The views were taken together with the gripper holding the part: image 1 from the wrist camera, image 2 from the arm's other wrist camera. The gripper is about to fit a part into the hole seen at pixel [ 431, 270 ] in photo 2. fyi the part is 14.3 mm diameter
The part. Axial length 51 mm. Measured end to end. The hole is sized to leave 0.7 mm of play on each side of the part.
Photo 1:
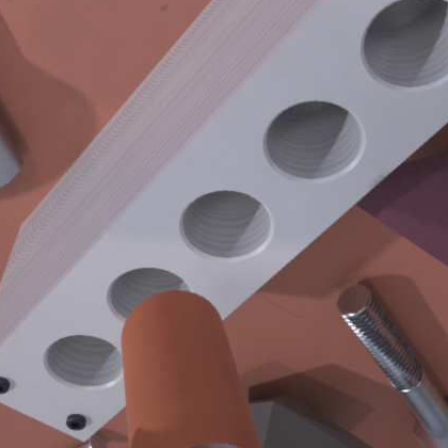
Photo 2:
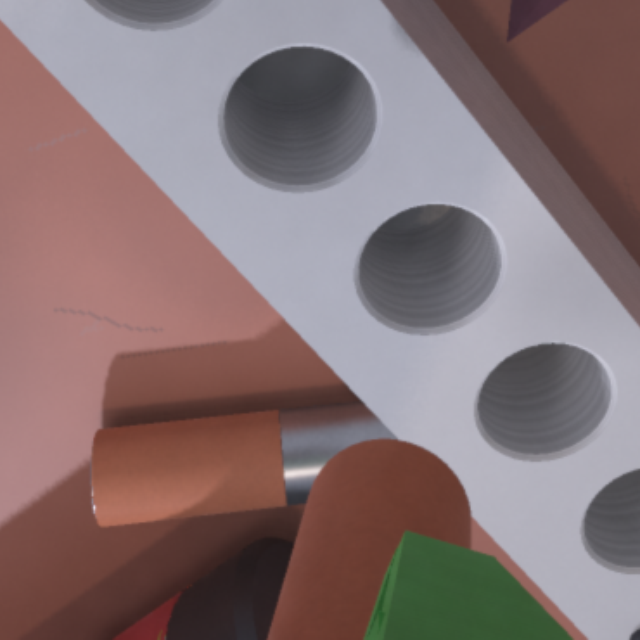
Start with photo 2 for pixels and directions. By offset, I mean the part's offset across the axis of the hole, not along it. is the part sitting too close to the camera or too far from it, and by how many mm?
too far from the camera, 4 mm
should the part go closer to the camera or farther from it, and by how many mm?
closer to the camera, 4 mm
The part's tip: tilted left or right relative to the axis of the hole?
right
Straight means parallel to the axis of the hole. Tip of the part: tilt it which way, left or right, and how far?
8.8° to the left
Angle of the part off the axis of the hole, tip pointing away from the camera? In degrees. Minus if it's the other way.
16.9
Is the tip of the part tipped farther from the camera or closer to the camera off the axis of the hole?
farther
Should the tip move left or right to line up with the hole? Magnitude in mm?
9 mm right
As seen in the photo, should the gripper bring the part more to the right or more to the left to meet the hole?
It should bring it more to the right.
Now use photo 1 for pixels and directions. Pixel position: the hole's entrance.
(226, 227)
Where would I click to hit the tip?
(172, 335)
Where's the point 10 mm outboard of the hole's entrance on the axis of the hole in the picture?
(226, 269)
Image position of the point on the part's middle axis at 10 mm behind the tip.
(181, 381)
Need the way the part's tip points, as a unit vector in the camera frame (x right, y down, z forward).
[-0.15, -0.24, 0.96]
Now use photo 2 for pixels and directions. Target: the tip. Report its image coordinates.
(389, 514)
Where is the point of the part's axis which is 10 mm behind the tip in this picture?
(378, 581)
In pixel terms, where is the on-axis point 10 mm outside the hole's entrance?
(447, 325)
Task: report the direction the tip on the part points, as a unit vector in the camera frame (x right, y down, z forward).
[0.12, -0.12, 0.99]
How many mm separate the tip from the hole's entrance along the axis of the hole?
29 mm
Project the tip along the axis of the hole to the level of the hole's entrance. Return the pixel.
(354, 316)
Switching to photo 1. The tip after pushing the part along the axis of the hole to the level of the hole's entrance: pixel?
(183, 198)
